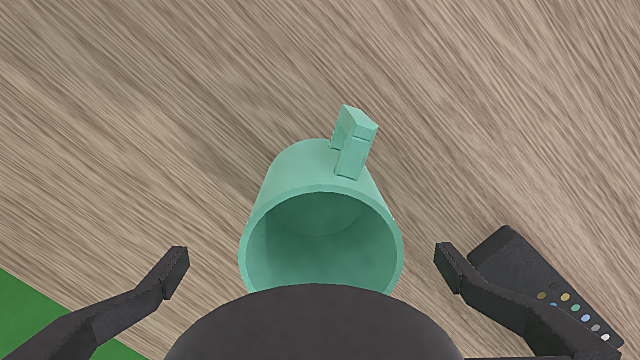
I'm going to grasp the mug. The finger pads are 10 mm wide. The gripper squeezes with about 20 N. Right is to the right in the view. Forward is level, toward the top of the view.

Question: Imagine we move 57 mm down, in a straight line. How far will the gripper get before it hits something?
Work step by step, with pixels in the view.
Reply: Path of the gripper's tip: (312, 253) to (312, 201)
Height above the table: 99 mm to 42 mm
Nothing is in the way.
Answer: All the way
